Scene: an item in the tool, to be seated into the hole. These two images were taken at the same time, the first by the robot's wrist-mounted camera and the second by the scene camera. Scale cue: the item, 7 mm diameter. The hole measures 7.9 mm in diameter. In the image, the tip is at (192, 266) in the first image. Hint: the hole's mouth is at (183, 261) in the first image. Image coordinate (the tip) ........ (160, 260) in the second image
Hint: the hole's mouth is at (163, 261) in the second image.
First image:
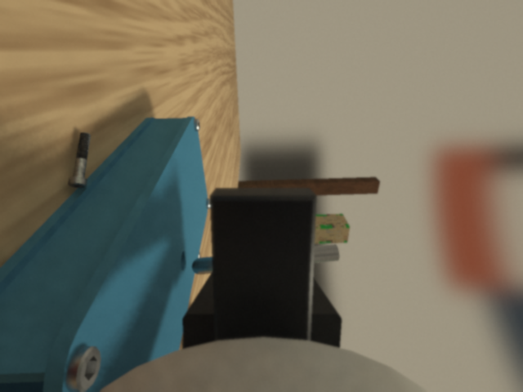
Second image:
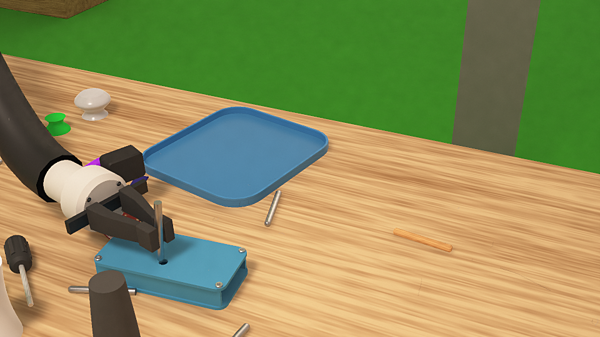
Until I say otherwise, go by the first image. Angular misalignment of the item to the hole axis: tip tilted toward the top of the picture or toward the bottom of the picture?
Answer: Down
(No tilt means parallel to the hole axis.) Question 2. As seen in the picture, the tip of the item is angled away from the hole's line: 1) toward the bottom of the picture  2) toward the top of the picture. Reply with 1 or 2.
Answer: 1
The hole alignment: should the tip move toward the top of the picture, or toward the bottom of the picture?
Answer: Up
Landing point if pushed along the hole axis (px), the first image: (184, 267)
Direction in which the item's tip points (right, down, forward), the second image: [-0.06, 0.87, 0.50]
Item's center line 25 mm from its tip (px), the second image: (159, 237)
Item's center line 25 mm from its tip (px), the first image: (250, 261)
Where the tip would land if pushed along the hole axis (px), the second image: (160, 263)
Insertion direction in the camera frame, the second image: [0.00, 0.86, 0.51]
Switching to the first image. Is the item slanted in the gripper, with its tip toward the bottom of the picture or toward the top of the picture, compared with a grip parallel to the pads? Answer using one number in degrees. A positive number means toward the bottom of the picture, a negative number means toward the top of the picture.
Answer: 5
